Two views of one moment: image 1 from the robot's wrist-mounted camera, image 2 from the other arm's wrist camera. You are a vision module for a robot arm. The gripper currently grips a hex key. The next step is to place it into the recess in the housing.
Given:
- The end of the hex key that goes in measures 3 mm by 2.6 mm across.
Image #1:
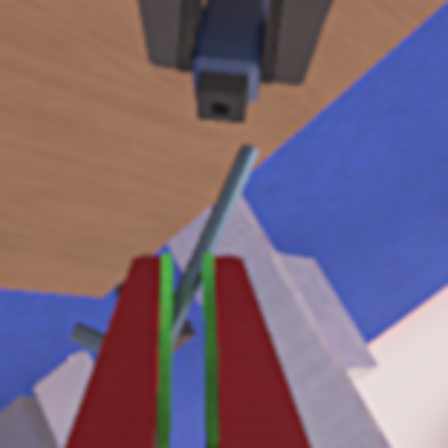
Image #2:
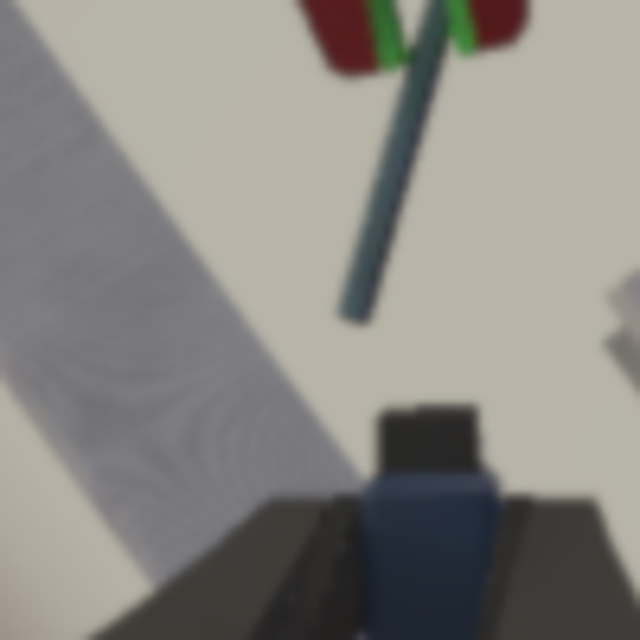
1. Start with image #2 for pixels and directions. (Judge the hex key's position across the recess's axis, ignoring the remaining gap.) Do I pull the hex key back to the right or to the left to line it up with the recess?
right
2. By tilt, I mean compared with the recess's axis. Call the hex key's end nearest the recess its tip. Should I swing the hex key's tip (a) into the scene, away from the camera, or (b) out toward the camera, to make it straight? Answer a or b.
a
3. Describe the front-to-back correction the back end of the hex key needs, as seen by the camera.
Leaning toward the camera
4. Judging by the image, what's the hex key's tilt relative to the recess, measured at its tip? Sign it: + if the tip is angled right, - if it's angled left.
-17°
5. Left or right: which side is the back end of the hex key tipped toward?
Right
